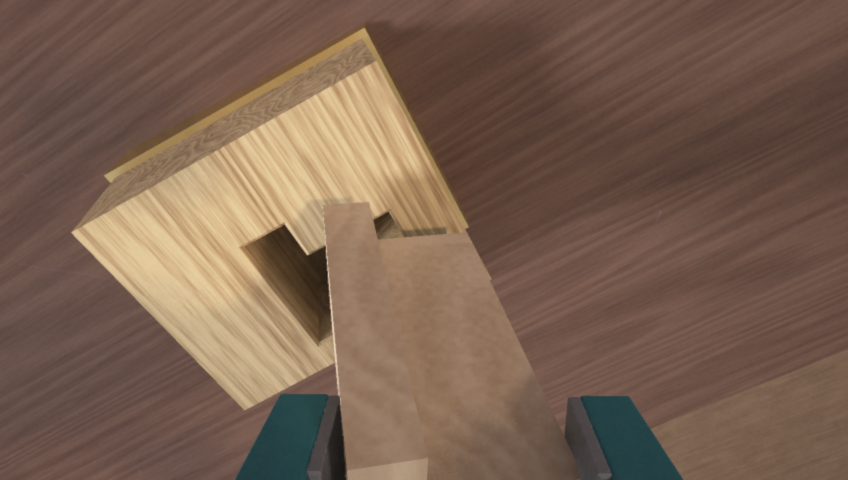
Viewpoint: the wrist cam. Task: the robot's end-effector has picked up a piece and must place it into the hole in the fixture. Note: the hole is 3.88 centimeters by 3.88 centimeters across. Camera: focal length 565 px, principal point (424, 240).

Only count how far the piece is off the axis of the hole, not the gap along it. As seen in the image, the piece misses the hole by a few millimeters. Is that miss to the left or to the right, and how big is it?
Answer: To the right, 15 mm
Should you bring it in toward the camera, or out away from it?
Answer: Out away from it
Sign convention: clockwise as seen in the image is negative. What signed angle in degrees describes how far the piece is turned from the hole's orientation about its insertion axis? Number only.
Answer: -27
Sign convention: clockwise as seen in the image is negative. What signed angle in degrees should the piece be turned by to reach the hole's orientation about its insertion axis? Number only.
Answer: 27
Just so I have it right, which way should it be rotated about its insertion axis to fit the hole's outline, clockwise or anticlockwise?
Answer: Anticlockwise
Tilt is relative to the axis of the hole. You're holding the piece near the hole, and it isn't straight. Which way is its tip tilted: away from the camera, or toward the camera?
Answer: toward
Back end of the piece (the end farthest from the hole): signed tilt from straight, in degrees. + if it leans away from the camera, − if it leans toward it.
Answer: 6°
